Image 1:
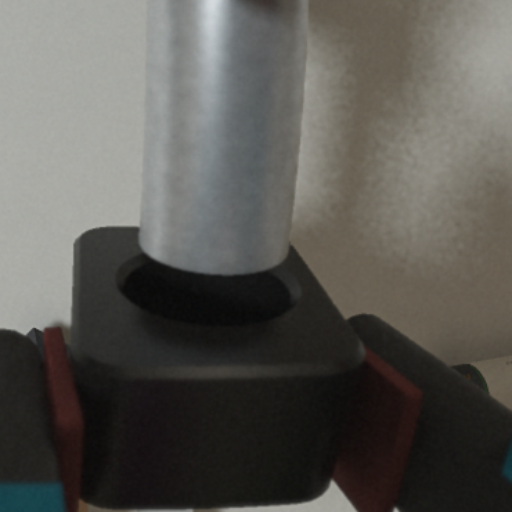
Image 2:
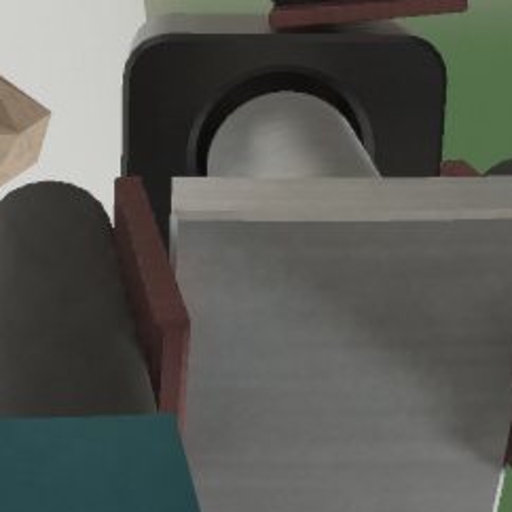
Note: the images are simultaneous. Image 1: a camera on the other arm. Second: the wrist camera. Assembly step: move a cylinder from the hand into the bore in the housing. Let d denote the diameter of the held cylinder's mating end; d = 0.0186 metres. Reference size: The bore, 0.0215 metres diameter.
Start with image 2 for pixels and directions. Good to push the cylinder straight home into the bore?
Yes. It's lined up and straight, so slide it straight in.
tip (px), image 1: [213, 243]
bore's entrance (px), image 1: [208, 281]
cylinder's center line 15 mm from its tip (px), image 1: [222, 122]
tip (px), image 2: [284, 167]
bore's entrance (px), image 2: [281, 157]
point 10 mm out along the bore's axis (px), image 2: [288, 180]
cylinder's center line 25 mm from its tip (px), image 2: [305, 237]
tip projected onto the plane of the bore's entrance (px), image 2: [280, 155]
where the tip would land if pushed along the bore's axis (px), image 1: [209, 281]
